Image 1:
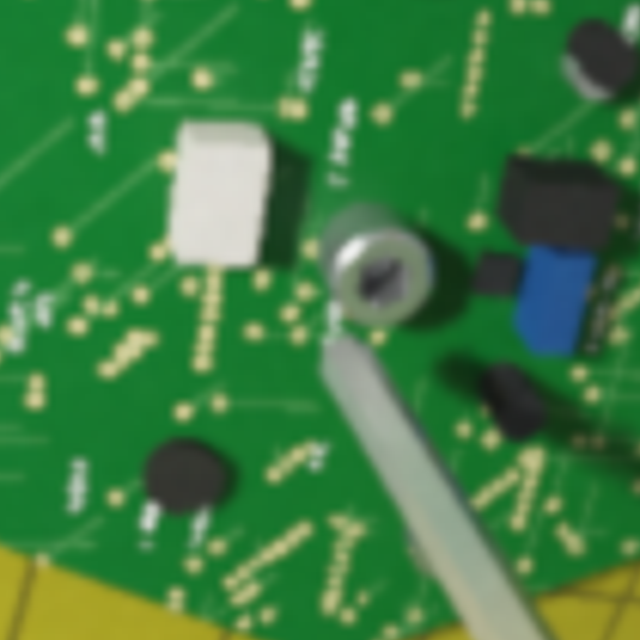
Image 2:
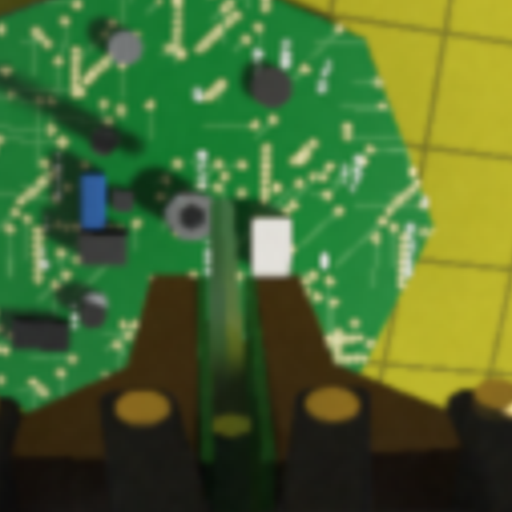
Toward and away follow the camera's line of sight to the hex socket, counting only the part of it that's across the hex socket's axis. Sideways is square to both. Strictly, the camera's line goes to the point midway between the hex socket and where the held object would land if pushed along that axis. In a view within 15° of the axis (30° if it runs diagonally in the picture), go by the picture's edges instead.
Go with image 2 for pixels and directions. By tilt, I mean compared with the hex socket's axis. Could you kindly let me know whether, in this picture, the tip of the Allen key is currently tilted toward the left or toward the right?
The tip is tilted toward the right.
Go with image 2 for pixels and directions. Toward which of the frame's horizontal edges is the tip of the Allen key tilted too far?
Toward the top edge
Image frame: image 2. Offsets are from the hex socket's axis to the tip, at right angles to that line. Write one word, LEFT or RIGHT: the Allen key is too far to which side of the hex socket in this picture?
RIGHT
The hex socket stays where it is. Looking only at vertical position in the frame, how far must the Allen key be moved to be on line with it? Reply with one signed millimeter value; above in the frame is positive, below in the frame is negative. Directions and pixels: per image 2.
-3.2 mm
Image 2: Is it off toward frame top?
Yes
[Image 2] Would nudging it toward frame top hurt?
Yes
